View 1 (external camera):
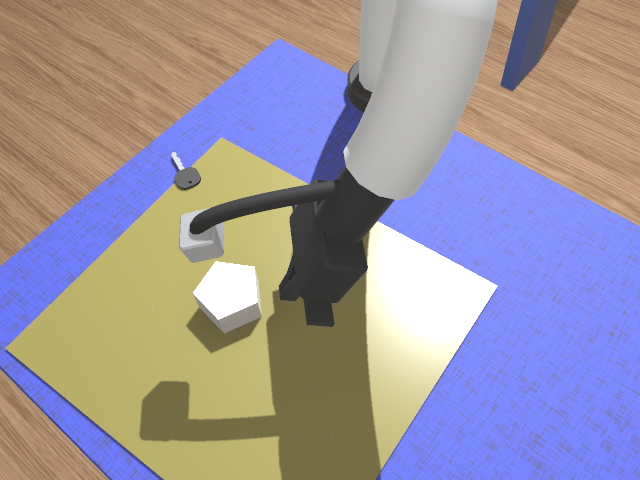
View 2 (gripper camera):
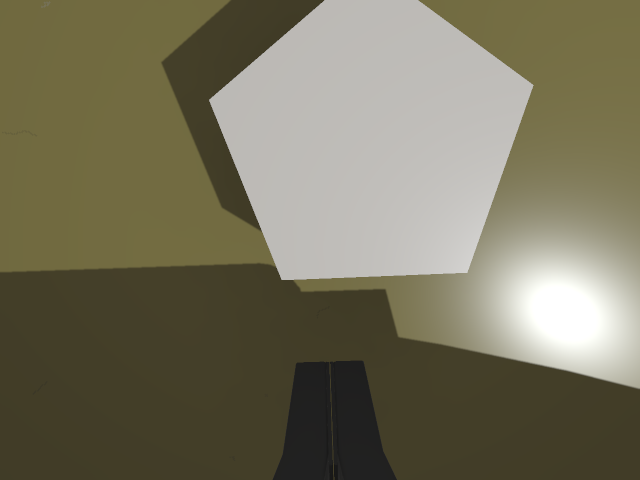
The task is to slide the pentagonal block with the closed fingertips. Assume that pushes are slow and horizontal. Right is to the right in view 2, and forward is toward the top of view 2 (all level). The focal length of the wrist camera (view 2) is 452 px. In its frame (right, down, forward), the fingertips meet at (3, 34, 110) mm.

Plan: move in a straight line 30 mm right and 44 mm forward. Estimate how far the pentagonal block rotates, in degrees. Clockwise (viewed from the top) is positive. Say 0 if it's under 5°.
-30

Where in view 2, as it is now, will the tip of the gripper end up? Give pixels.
(465, 200)

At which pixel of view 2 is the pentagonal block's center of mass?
(364, 147)
